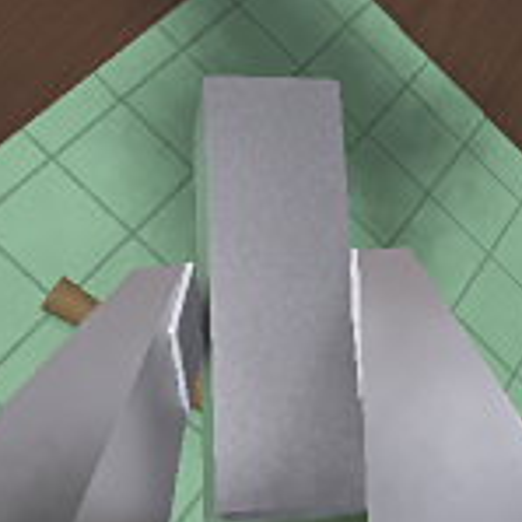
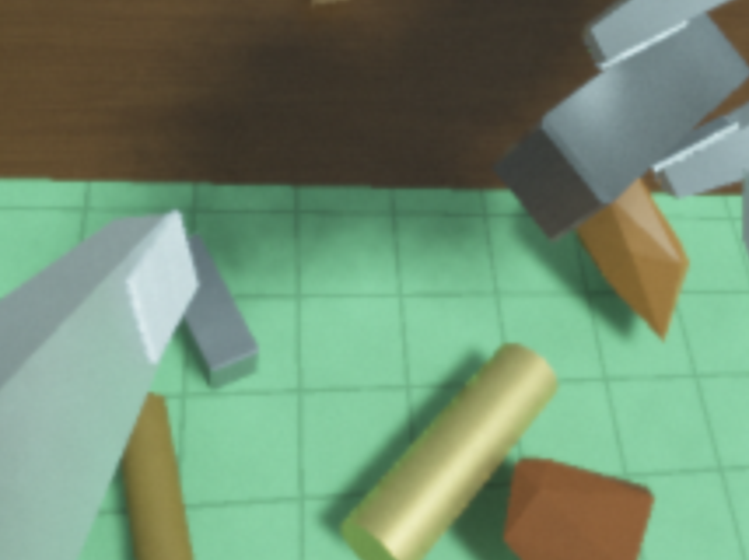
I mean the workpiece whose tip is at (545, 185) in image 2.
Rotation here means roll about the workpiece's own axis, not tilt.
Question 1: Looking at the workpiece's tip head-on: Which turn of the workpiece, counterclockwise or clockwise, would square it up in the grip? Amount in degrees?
clockwise, 15°
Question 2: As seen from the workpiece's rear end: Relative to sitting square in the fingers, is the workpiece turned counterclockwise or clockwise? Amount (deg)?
clockwise, 15°
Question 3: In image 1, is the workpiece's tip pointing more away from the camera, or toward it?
away
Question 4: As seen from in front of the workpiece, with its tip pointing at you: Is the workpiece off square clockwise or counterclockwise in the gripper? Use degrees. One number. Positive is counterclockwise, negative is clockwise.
15
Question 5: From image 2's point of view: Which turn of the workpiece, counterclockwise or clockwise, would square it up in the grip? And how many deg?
clockwise, 15°
